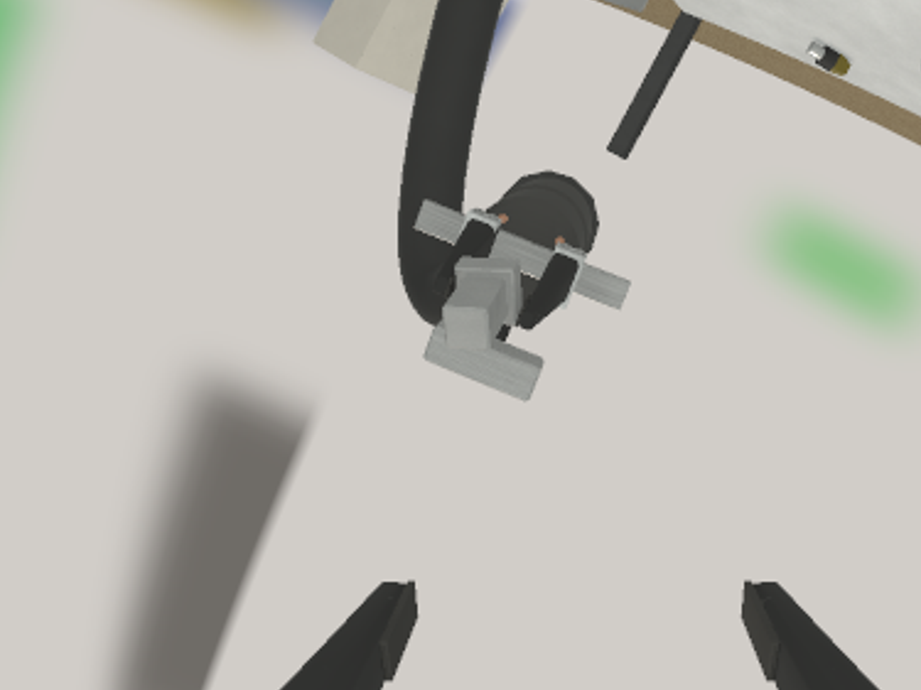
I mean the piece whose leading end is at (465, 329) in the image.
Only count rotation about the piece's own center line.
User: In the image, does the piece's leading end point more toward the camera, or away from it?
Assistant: toward
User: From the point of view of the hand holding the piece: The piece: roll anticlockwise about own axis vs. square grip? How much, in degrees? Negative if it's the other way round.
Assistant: -21.6
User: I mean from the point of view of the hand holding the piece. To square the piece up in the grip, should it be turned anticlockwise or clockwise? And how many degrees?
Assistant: 21.6° anticlockwise
